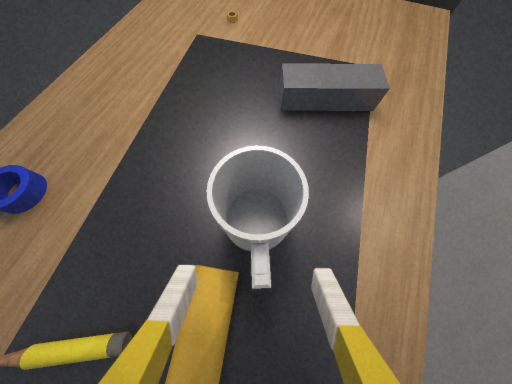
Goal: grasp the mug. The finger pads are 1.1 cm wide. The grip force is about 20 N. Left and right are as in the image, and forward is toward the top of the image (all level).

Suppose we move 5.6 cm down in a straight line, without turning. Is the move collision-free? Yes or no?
No
